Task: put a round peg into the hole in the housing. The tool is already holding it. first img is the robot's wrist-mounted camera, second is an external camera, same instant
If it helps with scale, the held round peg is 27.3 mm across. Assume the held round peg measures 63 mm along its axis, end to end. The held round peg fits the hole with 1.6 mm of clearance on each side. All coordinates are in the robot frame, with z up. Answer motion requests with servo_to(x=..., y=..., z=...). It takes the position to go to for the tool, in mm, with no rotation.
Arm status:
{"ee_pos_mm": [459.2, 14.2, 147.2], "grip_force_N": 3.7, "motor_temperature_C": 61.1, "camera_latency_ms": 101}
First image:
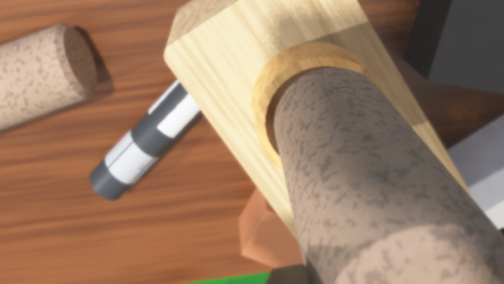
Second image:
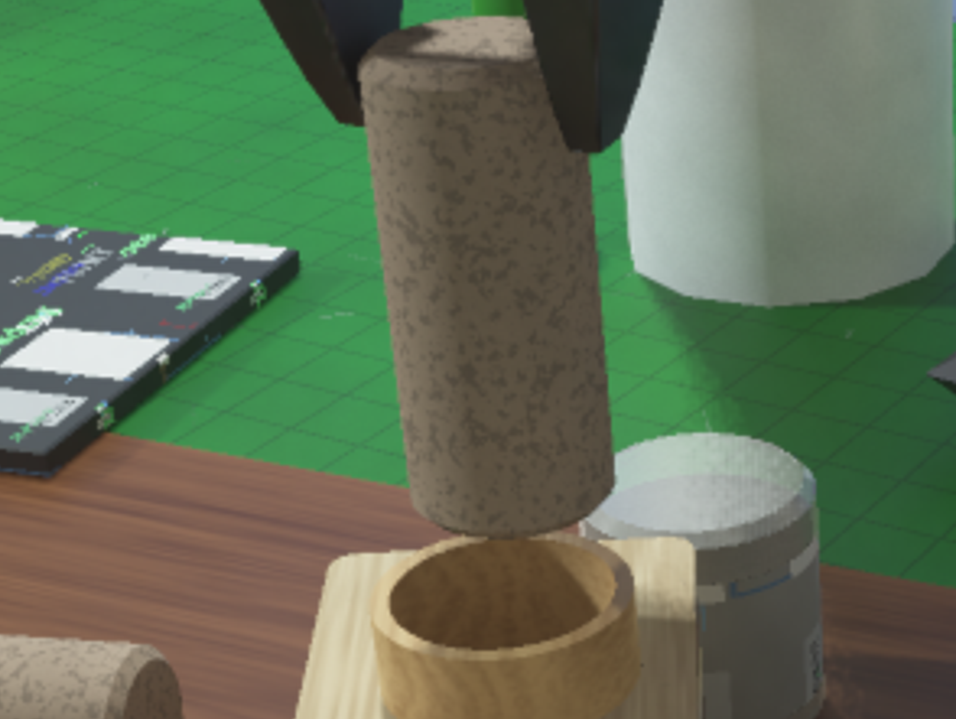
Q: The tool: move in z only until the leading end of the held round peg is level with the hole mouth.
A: servo_to(x=459.2, y=14.2, z=136.2)
